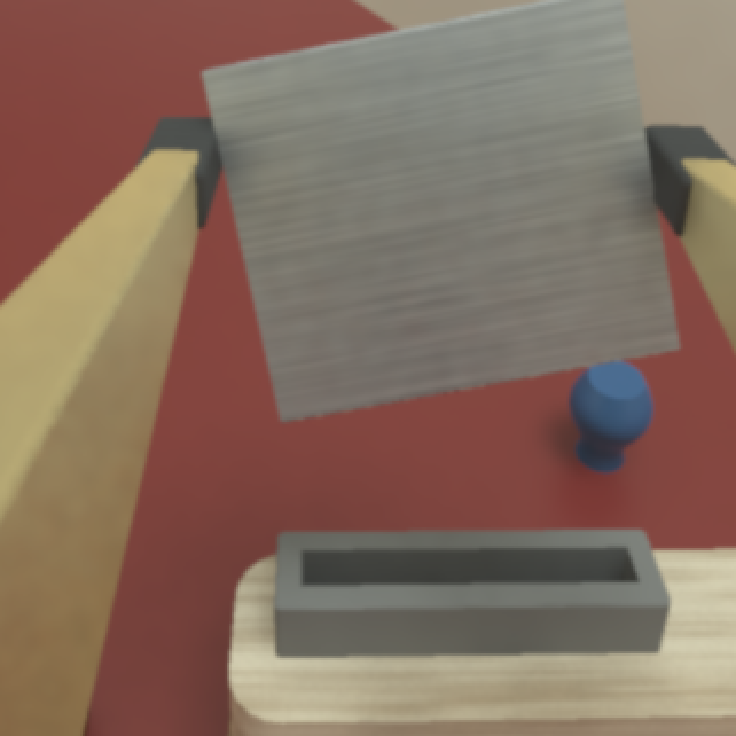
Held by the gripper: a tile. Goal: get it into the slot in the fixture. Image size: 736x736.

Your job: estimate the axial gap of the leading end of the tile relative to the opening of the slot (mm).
45.8 mm
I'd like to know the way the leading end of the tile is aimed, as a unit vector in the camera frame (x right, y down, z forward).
[0.20, 0.97, 0.14]
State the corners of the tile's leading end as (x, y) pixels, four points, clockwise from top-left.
(285, 406), (667, 335), (680, 350), (281, 423)
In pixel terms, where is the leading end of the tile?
(476, 379)
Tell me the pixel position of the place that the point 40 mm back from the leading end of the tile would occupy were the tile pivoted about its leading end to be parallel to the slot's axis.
(503, 101)
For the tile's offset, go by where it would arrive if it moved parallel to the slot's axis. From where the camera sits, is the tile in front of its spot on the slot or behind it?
in front
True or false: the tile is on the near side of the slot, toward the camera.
True
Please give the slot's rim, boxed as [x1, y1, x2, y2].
[300, 547, 639, 585]
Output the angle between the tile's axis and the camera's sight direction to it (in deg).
67°
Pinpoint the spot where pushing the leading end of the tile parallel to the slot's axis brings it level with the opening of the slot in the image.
(453, 618)
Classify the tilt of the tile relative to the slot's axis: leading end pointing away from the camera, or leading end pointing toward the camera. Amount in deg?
Toward, 15°
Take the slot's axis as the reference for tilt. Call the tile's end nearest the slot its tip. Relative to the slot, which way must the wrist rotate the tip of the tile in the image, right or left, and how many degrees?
Left, 16 degrees
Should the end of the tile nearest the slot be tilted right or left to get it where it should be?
left
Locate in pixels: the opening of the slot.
(468, 566)
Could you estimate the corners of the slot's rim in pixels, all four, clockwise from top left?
(301, 550), (627, 547), (639, 582), (300, 585)
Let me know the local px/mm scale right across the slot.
6.3
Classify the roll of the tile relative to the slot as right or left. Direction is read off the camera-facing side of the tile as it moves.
Left
